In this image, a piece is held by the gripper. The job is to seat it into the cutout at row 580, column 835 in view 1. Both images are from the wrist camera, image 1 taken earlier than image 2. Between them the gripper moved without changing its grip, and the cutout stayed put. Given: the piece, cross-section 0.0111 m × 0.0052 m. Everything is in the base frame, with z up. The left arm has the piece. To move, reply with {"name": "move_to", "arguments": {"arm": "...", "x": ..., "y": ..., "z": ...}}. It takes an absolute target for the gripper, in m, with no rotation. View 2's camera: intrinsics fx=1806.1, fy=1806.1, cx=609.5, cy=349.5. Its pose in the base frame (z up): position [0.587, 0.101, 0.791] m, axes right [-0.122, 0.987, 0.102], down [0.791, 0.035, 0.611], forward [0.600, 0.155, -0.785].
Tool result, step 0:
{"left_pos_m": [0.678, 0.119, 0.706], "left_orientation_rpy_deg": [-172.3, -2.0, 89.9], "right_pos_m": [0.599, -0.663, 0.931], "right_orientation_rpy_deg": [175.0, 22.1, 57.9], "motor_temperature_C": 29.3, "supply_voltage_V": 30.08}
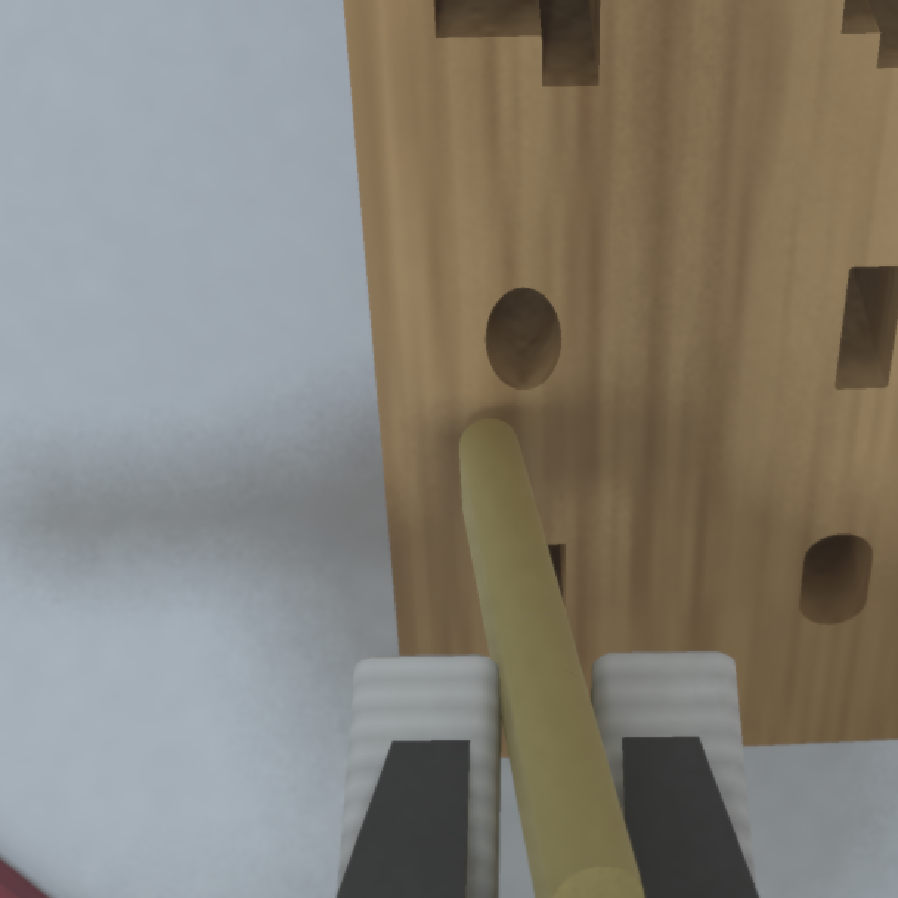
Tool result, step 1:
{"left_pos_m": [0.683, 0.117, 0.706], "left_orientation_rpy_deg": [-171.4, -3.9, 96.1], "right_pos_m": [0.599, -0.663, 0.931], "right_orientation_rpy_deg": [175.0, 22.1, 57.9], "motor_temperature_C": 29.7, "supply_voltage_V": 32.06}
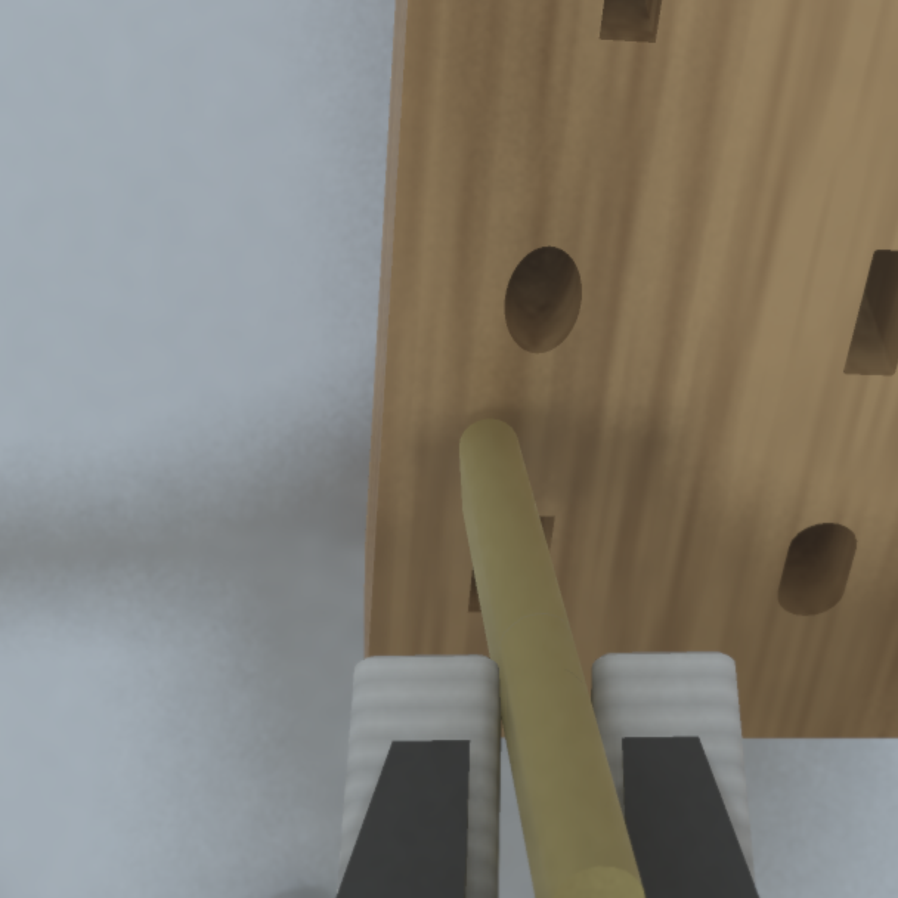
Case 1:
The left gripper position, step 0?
[0.678, 0.119, 0.706]
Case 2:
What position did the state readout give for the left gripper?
[0.683, 0.117, 0.706]
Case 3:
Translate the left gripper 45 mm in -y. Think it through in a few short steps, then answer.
Now at [0.683, 0.117, 0.706]
Move by [0.000, -0.045, 0.000]
x: 0.683 + 0.000 = 0.683
y: 0.117 - 0.045 = 0.072
z: 0.706 + 0.000 = 0.706
Answer: {"name": "move_to", "arguments": {"arm": "left", "x": 0.683, "y": 0.072, "z": 0.706}}
